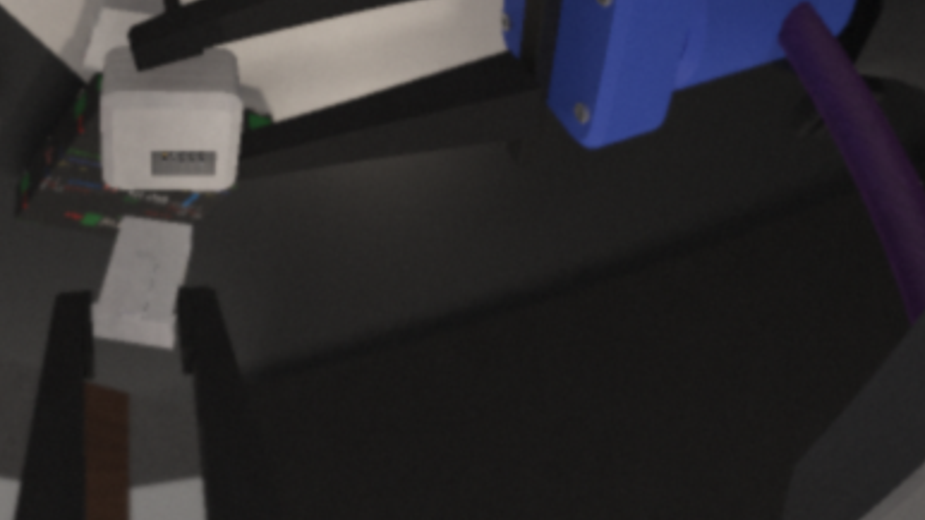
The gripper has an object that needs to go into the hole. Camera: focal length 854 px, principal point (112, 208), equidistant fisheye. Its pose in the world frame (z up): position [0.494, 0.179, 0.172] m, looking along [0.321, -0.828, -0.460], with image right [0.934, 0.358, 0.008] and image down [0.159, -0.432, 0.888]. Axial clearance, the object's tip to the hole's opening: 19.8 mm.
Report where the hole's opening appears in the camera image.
(183, 163)

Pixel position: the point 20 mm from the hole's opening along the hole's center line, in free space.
(185, 234)

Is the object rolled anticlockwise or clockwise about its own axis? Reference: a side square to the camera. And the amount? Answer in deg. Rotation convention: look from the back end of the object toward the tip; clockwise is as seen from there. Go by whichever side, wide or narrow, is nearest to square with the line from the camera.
Anticlockwise, 9°

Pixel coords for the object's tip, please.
(157, 231)

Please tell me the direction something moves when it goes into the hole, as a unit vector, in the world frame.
[0.15, -0.26, -0.95]

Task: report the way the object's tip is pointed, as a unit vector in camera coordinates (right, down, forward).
[0.22, -0.70, 0.68]

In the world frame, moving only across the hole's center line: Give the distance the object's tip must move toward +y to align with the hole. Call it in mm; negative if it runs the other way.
2

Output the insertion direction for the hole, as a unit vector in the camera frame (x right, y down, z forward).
[0.04, -0.71, 0.70]

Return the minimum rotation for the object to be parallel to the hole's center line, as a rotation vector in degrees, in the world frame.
[-4, 9, -3]

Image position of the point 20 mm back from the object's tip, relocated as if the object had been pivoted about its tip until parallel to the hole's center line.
(157, 314)

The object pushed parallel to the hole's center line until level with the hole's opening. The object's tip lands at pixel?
(158, 161)

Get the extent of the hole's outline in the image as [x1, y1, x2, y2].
[150, 150, 217, 176]

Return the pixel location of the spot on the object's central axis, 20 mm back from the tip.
(136, 312)

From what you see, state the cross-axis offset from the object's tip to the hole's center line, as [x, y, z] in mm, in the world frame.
[5.0, 1.7, 0.3]

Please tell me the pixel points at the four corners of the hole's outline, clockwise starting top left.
(151, 150), (217, 151), (214, 176), (150, 175)

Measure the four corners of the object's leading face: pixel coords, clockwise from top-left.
(124, 214), (191, 224), (190, 247), (125, 238)

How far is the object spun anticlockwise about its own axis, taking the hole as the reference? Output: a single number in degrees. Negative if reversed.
1

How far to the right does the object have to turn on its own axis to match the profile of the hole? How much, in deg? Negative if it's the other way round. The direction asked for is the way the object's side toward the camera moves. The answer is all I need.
1

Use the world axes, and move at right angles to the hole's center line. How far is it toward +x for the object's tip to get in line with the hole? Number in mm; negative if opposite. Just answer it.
5

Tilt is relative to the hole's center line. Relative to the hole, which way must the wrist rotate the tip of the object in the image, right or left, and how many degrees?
Left, 10 degrees

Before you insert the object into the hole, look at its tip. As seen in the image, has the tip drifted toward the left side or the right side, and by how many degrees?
The right side, 10 degrees

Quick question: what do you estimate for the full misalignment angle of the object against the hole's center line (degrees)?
10°
